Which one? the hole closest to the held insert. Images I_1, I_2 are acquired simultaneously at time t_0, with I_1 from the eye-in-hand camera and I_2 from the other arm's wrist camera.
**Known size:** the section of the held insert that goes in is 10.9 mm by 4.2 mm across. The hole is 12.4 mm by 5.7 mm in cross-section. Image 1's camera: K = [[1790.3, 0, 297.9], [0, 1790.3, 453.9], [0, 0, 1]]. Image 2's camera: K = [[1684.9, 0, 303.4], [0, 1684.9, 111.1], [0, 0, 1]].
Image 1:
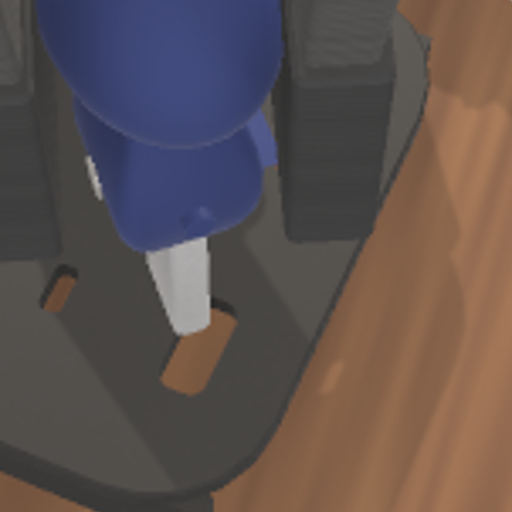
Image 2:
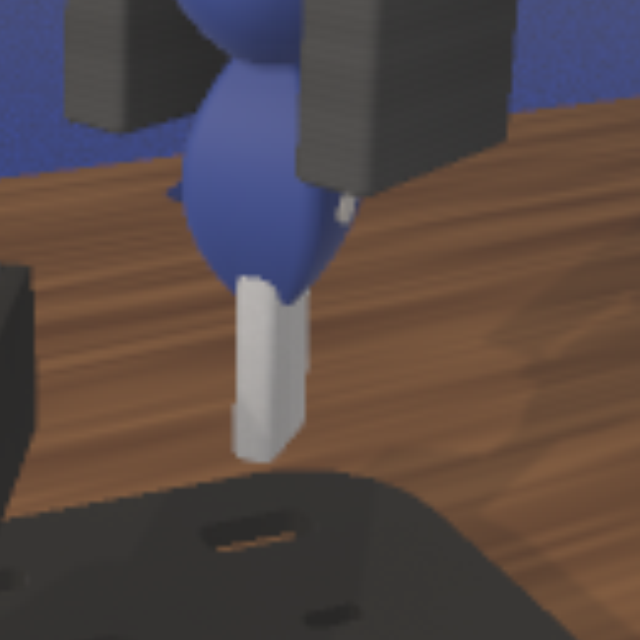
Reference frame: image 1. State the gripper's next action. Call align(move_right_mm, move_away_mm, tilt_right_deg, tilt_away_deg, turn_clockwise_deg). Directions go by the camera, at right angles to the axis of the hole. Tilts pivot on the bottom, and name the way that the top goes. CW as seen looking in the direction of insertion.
align(1.9, -1.0, 0, -2, 44)

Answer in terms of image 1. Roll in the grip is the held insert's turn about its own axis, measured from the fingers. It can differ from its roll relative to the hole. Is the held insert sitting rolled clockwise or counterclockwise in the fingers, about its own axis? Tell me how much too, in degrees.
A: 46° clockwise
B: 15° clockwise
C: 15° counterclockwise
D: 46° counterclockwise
C

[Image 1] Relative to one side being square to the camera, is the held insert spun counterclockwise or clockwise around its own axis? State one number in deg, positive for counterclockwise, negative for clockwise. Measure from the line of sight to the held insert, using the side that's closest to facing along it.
15
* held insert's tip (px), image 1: (178, 291)
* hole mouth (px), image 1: (198, 344)
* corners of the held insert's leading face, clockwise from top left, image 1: (146, 257), (180, 247), (211, 326), (176, 337)
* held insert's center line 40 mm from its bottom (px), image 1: (162, 71)
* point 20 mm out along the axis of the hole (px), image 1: (194, 262)
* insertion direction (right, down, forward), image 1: [-0.03, 0.37, 0.93]
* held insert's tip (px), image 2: (270, 438)
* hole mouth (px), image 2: (257, 529)
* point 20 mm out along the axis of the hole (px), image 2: (265, 352)
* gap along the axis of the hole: 11.4 mm
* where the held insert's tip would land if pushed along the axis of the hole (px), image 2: (265, 539)
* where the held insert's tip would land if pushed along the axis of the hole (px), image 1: (181, 337)
